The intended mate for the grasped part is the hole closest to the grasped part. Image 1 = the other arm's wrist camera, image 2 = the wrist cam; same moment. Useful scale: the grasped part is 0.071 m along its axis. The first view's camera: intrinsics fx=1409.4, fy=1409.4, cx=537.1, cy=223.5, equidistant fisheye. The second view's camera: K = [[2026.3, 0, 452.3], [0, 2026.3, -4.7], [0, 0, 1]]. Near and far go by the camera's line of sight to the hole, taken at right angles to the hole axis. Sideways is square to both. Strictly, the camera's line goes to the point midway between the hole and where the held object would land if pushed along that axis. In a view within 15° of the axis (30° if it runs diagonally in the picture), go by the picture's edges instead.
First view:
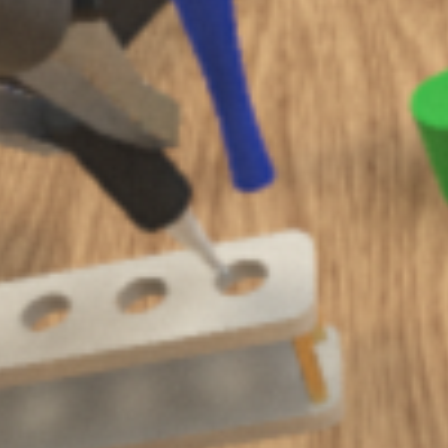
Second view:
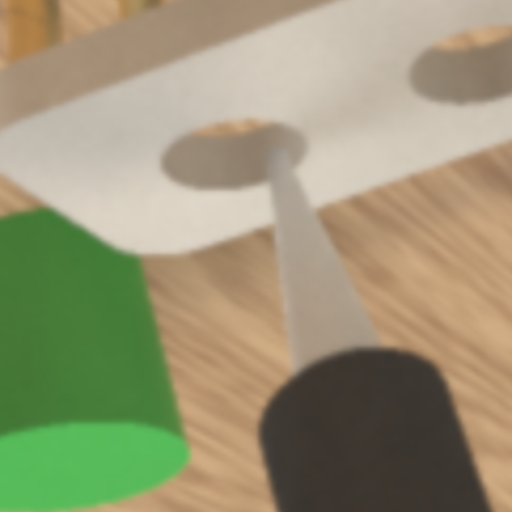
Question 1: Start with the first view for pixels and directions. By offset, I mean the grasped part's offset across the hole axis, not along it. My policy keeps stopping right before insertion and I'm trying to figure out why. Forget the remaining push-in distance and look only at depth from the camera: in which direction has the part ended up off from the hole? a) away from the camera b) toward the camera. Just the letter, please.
a

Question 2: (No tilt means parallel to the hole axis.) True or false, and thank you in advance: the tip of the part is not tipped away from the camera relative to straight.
False

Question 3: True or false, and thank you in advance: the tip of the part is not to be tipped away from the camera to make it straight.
True

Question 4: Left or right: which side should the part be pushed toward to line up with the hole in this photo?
right

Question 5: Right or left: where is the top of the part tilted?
left

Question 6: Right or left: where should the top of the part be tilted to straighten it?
right

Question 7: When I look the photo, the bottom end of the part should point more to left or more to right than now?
left
